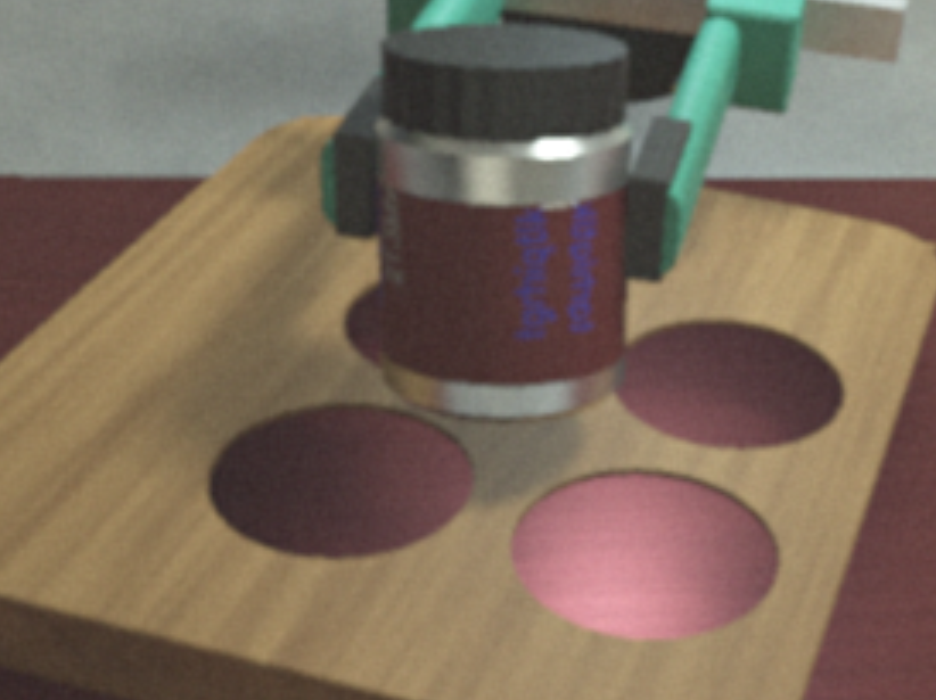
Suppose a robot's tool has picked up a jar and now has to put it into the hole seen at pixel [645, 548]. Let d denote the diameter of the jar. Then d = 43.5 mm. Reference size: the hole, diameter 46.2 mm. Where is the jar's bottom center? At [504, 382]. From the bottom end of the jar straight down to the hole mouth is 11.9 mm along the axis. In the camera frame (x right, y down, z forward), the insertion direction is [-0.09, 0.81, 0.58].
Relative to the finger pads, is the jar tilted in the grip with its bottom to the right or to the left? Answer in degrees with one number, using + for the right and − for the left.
4
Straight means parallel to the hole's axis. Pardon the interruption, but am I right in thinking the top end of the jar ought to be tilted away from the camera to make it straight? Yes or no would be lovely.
No
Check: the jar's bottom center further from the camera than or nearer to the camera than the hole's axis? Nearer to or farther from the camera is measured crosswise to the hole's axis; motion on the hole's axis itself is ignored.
further
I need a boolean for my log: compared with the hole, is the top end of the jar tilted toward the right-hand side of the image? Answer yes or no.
no
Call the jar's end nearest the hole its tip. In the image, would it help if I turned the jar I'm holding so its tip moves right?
No
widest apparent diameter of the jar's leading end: 220 px
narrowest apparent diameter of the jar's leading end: 77 px
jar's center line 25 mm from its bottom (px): [504, 248]
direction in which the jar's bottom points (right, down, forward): [-0.04, 0.92, 0.38]
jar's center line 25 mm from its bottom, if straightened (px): [507, 261]
